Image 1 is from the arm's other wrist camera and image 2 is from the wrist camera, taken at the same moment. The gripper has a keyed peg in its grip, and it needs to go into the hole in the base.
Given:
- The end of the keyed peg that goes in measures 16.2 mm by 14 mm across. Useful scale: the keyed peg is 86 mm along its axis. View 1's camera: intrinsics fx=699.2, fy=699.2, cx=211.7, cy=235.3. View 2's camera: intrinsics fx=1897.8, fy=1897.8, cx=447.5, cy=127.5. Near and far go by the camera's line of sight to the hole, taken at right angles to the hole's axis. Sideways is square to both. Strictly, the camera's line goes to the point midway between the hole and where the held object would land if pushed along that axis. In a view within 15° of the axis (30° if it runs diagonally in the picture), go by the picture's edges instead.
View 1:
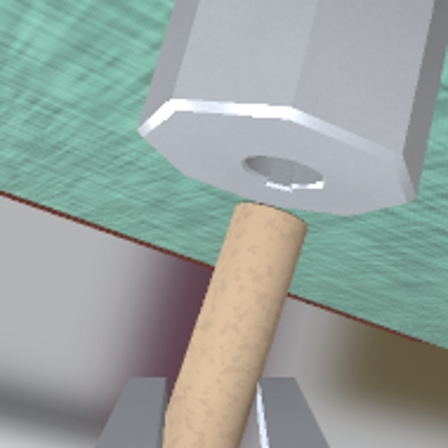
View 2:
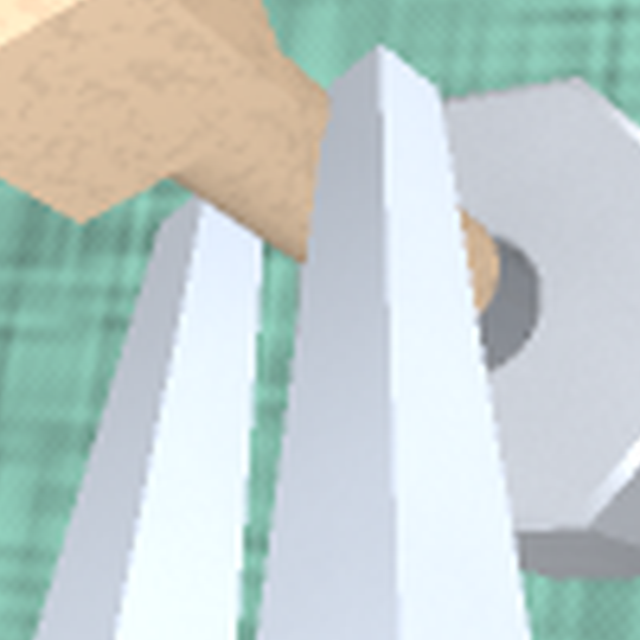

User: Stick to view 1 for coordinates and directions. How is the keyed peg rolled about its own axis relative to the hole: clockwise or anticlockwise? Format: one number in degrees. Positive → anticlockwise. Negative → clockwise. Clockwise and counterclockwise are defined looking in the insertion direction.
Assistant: 0.0

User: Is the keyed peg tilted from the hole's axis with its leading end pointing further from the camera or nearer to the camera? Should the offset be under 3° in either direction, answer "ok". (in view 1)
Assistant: ok

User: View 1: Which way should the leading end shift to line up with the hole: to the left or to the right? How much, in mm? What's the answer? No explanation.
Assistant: 0.0 mm

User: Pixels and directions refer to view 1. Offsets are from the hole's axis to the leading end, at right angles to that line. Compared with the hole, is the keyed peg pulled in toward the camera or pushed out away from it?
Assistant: Pushed out
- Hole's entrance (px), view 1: (283, 173)
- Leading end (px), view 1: (272, 215)
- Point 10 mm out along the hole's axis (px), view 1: (270, 223)
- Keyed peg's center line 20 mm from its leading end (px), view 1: (239, 317)
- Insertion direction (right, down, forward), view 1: [0.25, -0.95, 0.20]
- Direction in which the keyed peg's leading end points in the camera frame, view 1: [0.32, -0.93, 0.20]
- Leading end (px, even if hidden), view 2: (437, 274)
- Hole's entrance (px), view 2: (473, 302)
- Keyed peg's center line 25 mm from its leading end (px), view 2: (340, 201)
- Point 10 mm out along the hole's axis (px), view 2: (433, 280)
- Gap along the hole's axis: 8.1 mm
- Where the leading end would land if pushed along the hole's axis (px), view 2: (469, 292)
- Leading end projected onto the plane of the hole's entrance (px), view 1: (282, 175)
